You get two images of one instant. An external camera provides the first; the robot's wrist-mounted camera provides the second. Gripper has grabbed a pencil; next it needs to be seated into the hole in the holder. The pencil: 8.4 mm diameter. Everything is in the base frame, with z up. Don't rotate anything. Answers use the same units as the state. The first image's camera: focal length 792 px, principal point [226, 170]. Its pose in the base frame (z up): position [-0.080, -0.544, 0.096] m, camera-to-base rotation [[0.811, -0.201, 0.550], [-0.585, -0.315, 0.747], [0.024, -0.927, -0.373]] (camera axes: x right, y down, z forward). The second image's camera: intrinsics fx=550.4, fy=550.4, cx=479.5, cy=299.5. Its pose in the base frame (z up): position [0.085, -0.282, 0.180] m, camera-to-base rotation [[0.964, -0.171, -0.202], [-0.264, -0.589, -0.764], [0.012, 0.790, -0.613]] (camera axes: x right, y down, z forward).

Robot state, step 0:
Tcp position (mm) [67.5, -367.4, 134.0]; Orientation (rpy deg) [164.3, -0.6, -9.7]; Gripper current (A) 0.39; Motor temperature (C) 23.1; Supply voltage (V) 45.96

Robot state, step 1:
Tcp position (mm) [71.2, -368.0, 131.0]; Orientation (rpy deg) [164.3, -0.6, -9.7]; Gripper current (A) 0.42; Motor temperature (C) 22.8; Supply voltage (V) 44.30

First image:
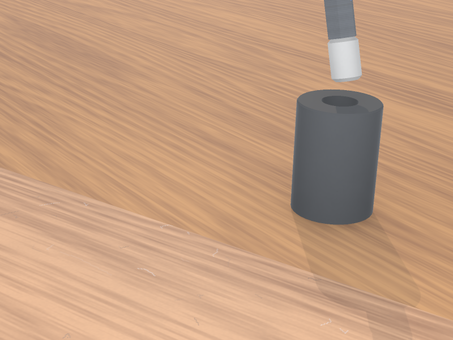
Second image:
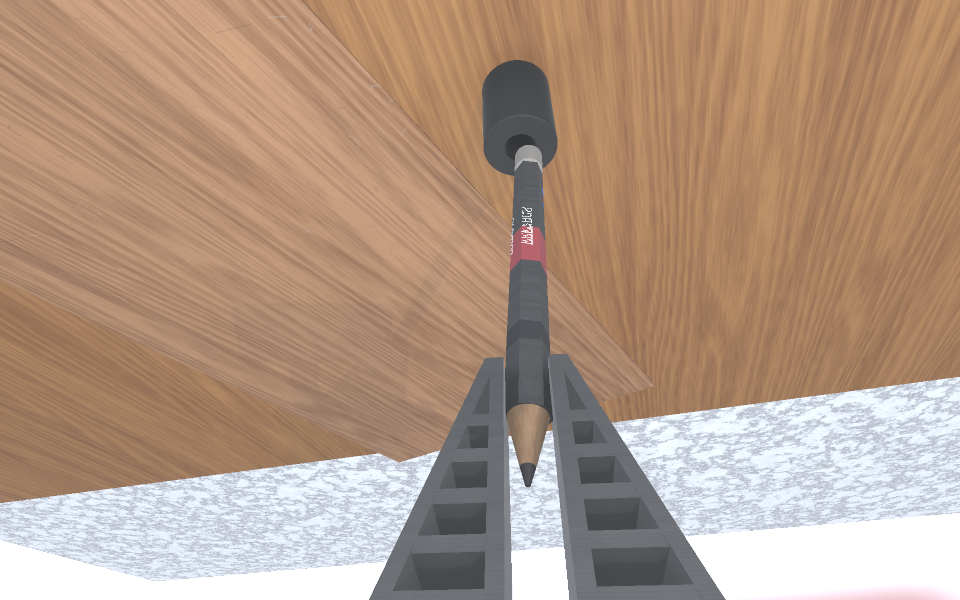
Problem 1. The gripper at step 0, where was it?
[67.5, -367.4, 134.0]
